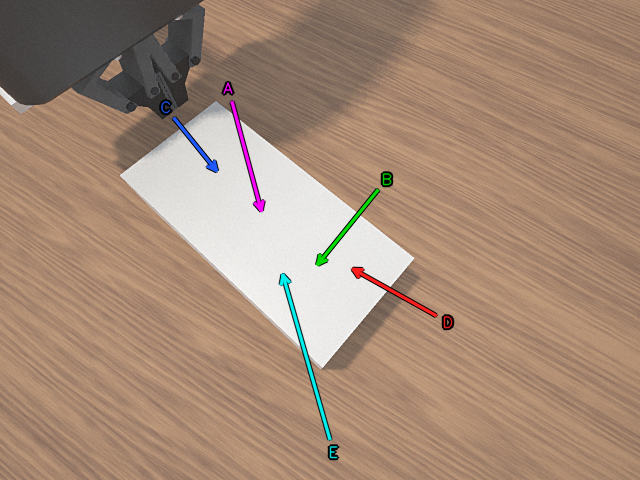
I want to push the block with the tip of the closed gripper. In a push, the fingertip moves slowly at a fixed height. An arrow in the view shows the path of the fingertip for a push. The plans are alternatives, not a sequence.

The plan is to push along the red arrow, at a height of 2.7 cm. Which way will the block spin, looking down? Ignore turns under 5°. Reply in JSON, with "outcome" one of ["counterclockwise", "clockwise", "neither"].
{"outcome": "neither"}

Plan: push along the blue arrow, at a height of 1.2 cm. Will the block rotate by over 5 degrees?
No
